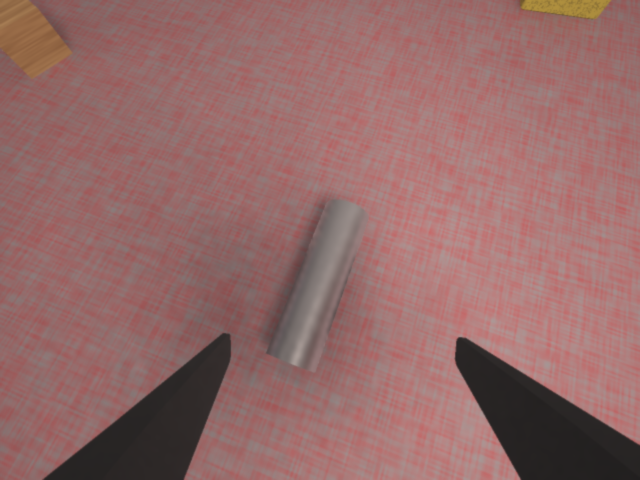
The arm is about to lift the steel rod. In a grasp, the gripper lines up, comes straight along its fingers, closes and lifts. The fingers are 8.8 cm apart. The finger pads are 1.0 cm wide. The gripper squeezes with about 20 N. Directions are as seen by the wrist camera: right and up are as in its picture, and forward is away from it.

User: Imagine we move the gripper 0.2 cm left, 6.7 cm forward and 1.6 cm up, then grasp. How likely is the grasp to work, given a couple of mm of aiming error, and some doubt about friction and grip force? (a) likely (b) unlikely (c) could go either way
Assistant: c

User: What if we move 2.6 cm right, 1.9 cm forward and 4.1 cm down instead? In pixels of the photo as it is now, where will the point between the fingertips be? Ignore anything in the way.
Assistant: (397, 425)

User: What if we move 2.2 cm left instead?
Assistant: (287, 347)

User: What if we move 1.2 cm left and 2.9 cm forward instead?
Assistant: (314, 328)
